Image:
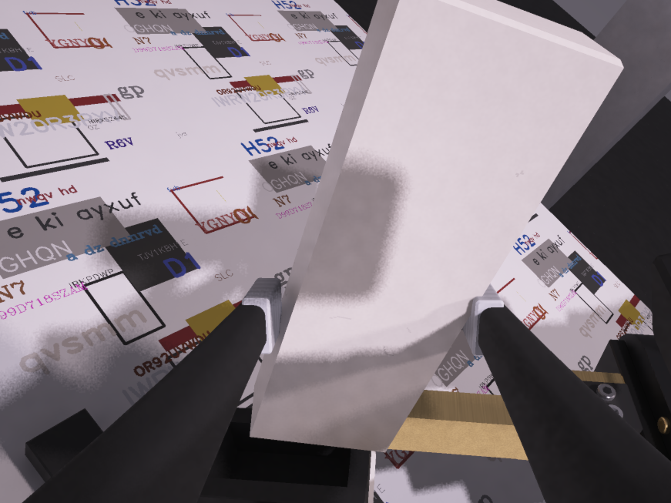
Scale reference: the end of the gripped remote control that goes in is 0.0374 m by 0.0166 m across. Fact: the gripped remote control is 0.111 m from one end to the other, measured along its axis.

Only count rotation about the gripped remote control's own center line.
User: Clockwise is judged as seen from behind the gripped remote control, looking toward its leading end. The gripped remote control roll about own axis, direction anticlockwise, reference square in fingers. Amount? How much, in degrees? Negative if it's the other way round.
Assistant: 6

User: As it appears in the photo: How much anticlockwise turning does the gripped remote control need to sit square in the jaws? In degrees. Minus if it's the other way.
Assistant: -6

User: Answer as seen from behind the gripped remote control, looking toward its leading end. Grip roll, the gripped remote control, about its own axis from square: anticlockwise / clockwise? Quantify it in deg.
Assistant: anticlockwise, 6 degrees

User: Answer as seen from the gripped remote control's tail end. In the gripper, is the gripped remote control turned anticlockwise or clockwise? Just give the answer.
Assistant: anticlockwise
